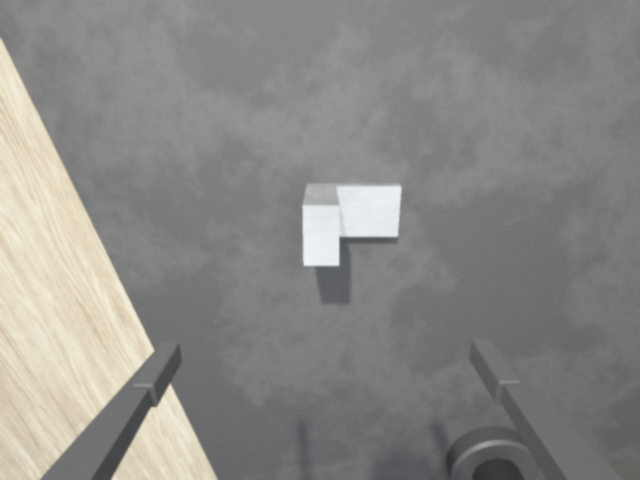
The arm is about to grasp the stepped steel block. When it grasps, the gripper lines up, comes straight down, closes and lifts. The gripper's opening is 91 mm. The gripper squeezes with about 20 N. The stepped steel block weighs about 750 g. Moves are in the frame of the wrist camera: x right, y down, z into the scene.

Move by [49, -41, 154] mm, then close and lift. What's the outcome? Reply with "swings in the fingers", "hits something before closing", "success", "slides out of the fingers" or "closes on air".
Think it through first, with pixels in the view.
Open fingertips: [327, 232] and [452, 231]
Their height above the table: 43 mm
Way in: a finger hits the stepped steel block at [326, 241].
Answer: hits something before closing
